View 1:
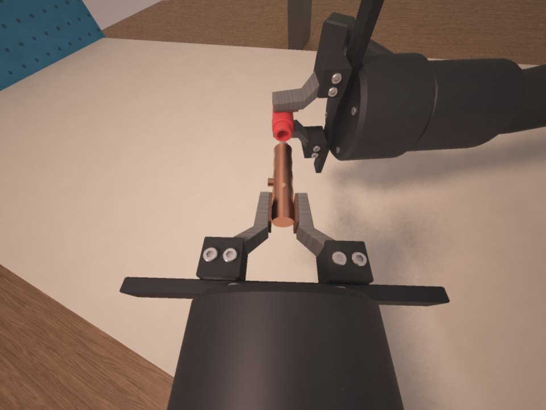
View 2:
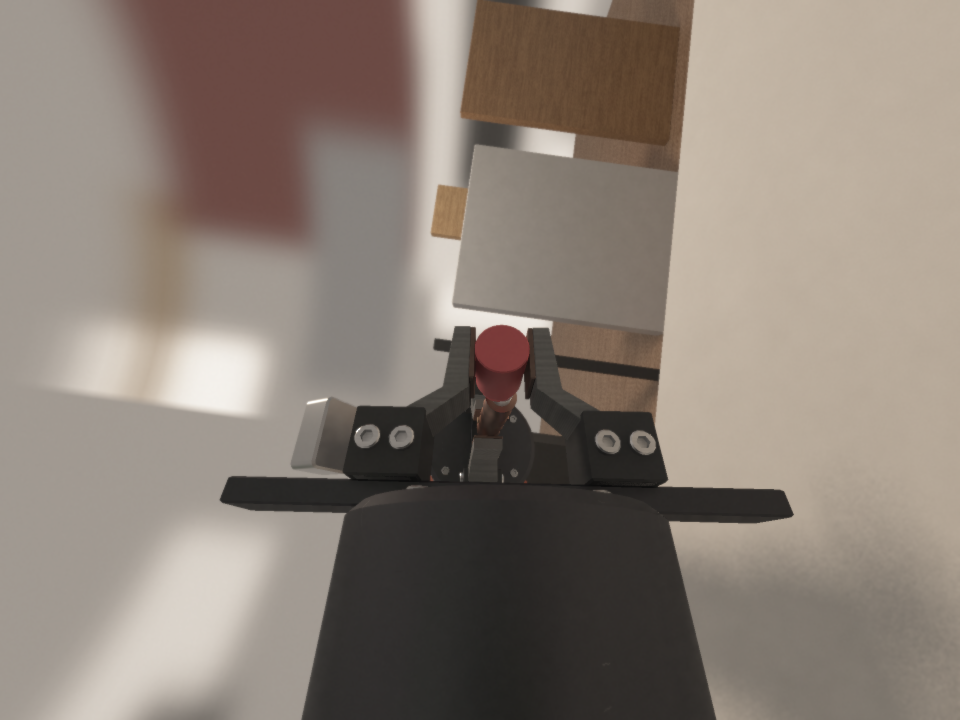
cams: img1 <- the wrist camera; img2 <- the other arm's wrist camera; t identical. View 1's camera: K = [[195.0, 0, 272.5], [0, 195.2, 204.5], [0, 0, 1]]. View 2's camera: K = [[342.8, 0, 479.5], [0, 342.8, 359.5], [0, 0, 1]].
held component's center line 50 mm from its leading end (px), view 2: (489, 425)
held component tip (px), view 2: (503, 392)
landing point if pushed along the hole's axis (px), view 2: (504, 385)
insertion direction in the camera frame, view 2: [0.00, -0.44, -0.90]
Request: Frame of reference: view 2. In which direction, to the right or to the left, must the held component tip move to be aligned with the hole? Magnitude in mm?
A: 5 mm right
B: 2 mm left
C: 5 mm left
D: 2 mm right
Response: B
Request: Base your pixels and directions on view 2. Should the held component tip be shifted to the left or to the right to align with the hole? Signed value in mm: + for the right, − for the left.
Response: -2
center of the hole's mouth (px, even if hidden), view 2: (497, 385)
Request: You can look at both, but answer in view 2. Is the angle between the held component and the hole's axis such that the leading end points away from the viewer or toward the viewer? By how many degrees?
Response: 0°
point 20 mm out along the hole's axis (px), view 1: (283, 156)
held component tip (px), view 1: (282, 145)
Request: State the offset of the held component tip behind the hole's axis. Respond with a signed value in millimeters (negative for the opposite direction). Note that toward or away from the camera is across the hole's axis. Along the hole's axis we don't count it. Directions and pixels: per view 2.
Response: 0
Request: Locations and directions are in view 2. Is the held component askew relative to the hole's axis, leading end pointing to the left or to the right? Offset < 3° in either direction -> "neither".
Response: right
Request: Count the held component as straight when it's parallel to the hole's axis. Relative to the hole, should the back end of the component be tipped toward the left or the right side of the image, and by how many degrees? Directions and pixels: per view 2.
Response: Toward the right side, 5 degrees
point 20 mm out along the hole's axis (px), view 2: (495, 403)
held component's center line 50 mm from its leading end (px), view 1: (282, 205)
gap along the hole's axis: 7 mm
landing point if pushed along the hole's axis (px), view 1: (282, 137)
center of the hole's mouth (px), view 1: (283, 135)
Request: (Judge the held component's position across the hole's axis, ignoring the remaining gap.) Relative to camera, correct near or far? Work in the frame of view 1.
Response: Near
